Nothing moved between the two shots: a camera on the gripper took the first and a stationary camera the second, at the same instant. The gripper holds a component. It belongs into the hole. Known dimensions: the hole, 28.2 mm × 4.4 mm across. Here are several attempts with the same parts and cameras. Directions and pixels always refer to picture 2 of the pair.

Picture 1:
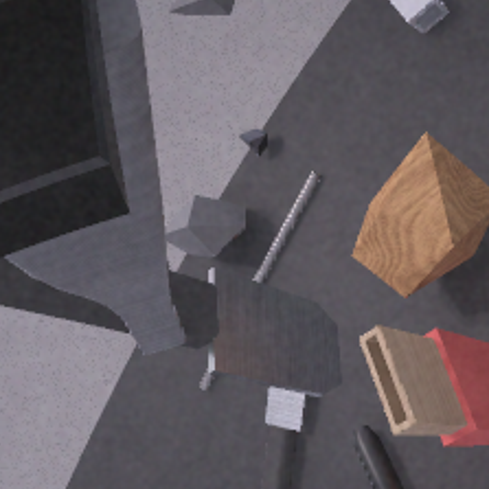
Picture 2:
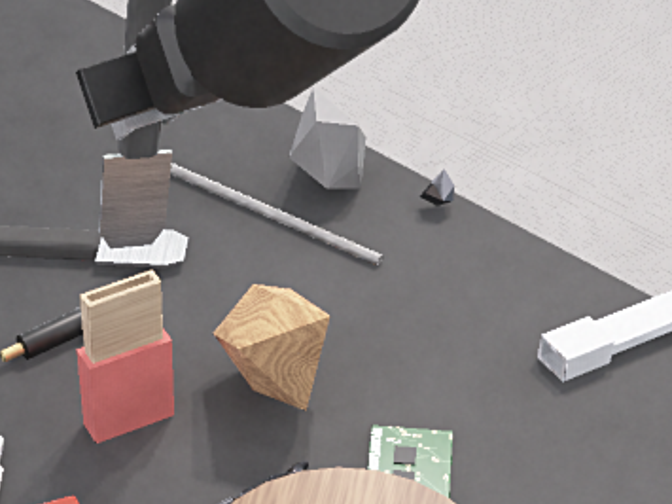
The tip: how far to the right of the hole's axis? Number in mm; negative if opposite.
+5.1

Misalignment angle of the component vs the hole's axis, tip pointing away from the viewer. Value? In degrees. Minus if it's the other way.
-3.0

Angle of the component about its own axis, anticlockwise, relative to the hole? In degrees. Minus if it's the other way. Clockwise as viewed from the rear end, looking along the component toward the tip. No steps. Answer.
-11.9

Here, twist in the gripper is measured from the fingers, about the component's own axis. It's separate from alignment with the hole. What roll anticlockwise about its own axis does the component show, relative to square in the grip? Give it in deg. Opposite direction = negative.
-11.8

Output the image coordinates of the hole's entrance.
[120, 287]

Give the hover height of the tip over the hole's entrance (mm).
19.6

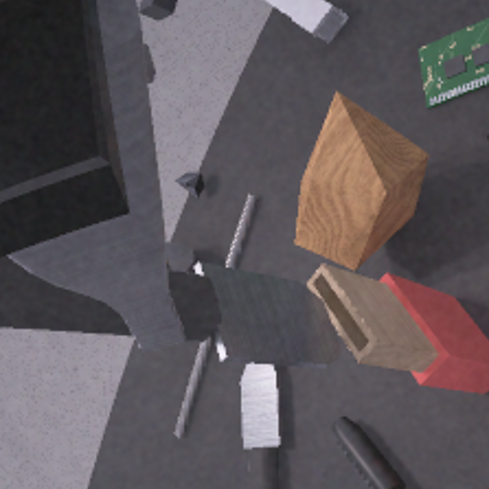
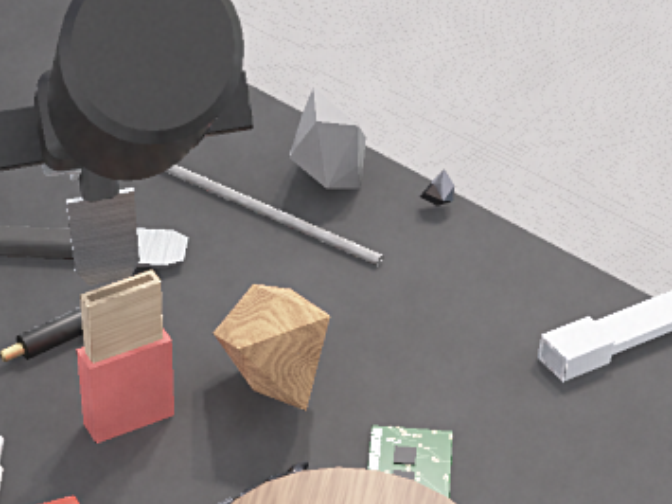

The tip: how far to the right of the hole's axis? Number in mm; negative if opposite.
-4.3

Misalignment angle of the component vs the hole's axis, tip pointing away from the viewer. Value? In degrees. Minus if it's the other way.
-0.9

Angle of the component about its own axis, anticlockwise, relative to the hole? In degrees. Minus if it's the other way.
-14.2

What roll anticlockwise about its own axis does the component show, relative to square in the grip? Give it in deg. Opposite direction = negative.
0.0

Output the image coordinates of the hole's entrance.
[120, 287]

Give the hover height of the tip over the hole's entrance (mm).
2.2

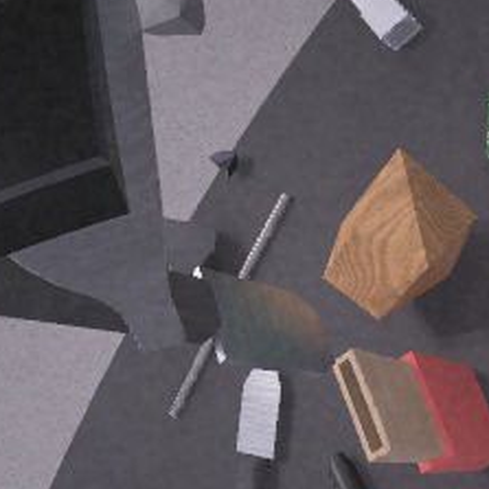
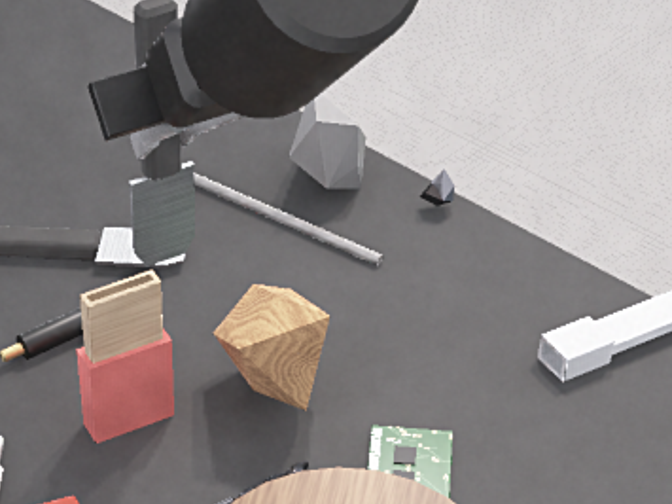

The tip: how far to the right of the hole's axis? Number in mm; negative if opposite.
+18.4

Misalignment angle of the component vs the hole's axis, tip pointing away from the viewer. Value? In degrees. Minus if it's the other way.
0.0

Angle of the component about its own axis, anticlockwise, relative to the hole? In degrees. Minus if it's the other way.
-0.4

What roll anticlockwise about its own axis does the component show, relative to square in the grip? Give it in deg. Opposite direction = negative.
+1.8

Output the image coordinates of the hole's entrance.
[120, 287]

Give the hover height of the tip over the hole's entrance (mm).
9.0
